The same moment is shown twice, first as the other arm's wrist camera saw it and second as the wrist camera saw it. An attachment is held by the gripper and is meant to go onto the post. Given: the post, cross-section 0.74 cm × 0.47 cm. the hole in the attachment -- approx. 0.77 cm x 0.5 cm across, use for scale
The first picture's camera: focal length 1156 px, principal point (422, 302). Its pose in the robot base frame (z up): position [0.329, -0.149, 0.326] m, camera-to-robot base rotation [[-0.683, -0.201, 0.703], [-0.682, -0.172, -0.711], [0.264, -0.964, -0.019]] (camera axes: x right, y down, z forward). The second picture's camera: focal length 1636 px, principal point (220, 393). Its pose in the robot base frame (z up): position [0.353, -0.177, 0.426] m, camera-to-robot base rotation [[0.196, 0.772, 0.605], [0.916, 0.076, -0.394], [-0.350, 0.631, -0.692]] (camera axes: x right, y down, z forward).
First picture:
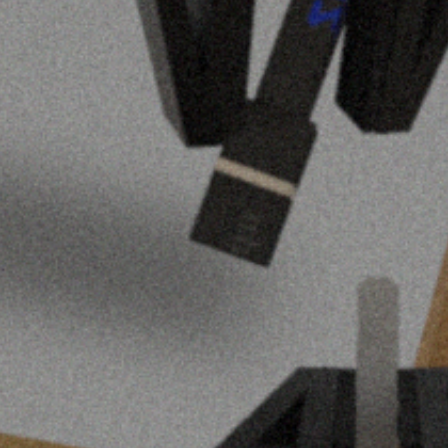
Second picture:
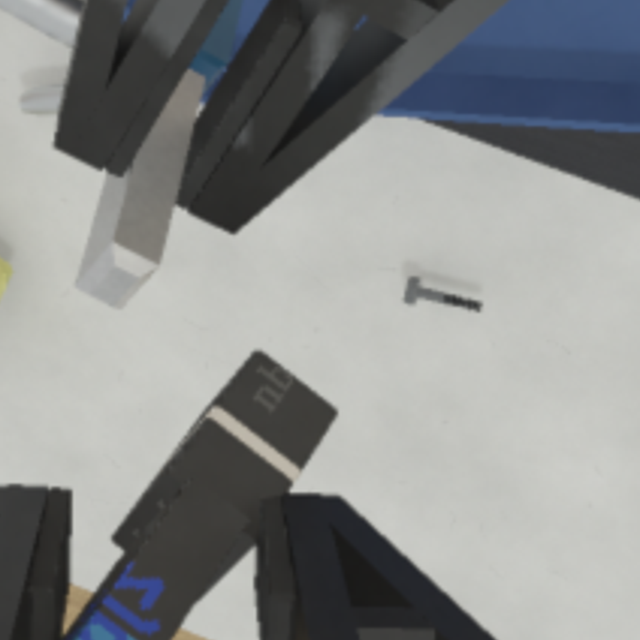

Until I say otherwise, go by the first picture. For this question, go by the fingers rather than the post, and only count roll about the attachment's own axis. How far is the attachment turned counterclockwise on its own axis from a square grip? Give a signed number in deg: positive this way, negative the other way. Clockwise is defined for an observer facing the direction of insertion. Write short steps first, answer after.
Across its leading end, its midline runs from (193, 241) to (266, 268)
Square in the fingers, that would run from (194, 242) to (263, 267)
So it's rolled about 26° clockwise
Answer: -26
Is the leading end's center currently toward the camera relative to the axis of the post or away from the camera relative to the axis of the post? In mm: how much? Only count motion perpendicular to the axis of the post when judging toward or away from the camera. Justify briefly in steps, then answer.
The first picture: leading end at (229, 254), post at (379, 277)
The second picture: leading end at (269, 412), post at (114, 286)
Let g be the gap along the axis, d the offset away from the first picture's camera, and s the offset to the right in the first picture
s ≈ -17.9 mm
In the first picture it looks 2.5 mm out along the axis: 1.0 g - 0.02 d = 2.5
In the second picture it looks 7.5 mm out along the axis: 0.75 g + 0.64 d - 0.14 s = 7.5
Solving: g = 2.6 mm, d = 4.8 mm
Answer: away, 4.8 mm
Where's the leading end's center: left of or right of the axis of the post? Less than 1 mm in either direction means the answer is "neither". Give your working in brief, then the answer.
Leading end at (229, 254), post at (379, 277)
Gap along the axis ≈ 2.6 mm
Pushed straight on, it lands at (229, 275)
Its miss has a component of 149.5 px left
Scale that way ≈ 8.33 px/mm
Offset = 149.5 / 8.33 = 17.9 mm
Answer: left
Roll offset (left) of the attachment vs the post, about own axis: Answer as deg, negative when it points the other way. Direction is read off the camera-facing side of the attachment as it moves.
-5
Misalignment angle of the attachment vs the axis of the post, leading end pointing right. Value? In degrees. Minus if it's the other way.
-19
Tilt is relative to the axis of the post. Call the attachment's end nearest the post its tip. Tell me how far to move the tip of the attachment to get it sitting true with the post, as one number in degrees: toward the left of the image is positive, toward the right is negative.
-19°
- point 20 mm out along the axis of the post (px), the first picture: (381, 109)
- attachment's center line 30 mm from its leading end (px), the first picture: (314, 24)
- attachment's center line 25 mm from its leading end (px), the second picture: (142, 597)
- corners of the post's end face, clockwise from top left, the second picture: (115, 265), (139, 277), (112, 307), (89, 295)
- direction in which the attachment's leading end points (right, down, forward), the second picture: [0.43, -0.59, 0.68]
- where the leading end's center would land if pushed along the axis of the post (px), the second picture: (273, 390)
